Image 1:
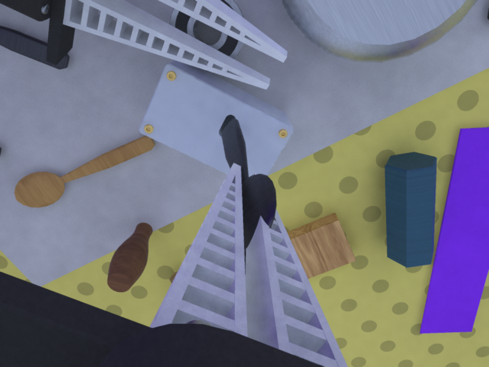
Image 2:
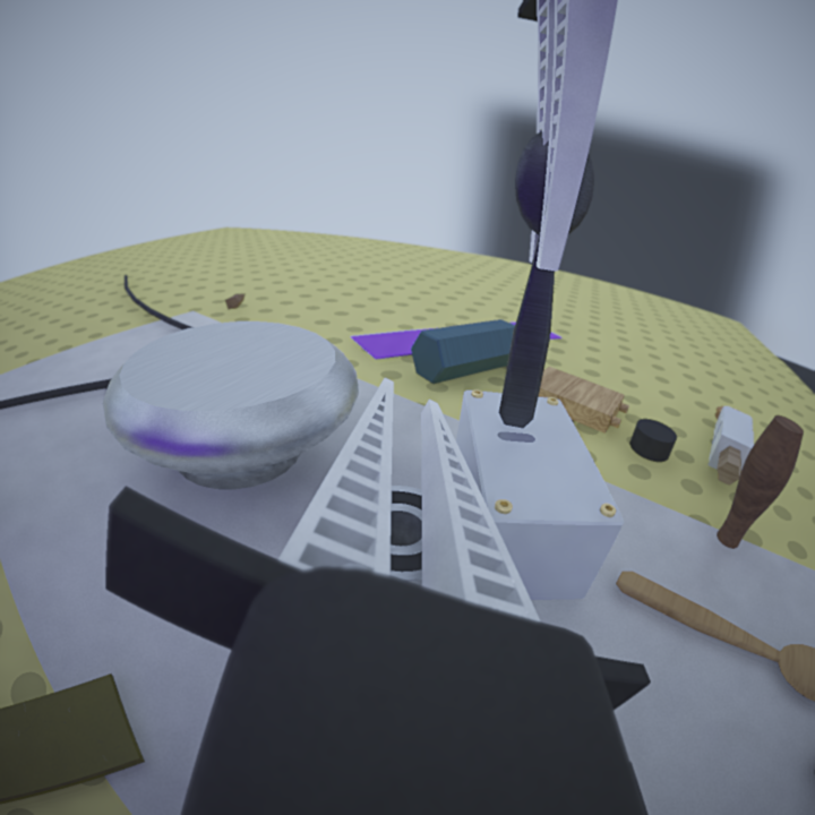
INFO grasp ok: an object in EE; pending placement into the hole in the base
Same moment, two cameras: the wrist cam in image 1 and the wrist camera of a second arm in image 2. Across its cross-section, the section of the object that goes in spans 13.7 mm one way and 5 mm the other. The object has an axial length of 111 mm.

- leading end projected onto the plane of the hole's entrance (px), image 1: [229, 123]
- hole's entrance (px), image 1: [227, 126]
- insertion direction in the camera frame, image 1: [0.00, -0.41, 0.91]
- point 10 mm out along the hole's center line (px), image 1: [226, 130]

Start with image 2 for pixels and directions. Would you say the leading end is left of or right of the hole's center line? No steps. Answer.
left
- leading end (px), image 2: [513, 425]
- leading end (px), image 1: [229, 125]

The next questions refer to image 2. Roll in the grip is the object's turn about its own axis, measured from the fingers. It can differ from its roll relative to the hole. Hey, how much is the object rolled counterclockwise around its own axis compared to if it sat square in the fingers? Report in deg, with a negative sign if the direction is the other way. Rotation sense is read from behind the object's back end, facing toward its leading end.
-12
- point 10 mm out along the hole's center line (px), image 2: [522, 414]

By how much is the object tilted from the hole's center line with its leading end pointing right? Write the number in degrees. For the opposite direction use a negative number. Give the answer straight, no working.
1

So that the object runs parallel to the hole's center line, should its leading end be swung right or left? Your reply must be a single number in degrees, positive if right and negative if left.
-1
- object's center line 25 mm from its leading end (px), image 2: [526, 361]
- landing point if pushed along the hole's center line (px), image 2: [511, 435]
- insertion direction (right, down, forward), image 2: [-0.09, 0.87, 0.48]
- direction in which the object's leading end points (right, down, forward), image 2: [-0.12, 0.93, 0.34]

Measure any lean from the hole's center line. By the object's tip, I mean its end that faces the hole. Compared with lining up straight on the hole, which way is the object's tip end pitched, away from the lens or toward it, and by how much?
Toward the lens, 9°
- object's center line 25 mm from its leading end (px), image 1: [233, 142]
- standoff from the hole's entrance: 5 mm

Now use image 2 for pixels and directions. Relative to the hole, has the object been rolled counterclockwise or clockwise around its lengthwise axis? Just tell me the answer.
clockwise

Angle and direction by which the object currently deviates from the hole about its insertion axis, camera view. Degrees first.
12° clockwise
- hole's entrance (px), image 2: [516, 437]

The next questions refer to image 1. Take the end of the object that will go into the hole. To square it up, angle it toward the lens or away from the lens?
Away from the lens
